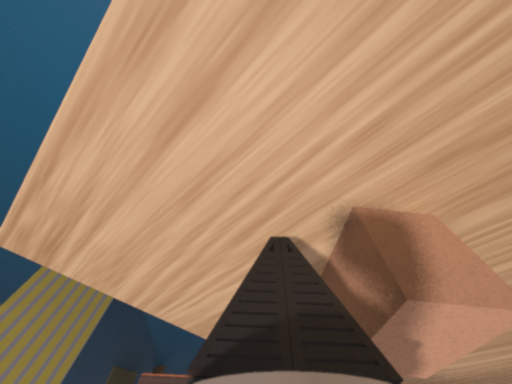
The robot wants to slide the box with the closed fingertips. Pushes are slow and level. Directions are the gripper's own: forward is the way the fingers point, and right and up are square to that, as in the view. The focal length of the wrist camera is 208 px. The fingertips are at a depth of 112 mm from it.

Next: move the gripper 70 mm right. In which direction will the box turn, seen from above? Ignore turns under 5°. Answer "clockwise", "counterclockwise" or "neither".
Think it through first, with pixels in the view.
The push goes from (279, 240) to (412, 243).
In the view, it goes mostly right.
The center of mass is at (388, 290). Projected to the push's height, it's at (378, 270).
The push's line passes above the center of mass.
Pushing right, above the center of mass, turns it clockwise.
Answer: clockwise
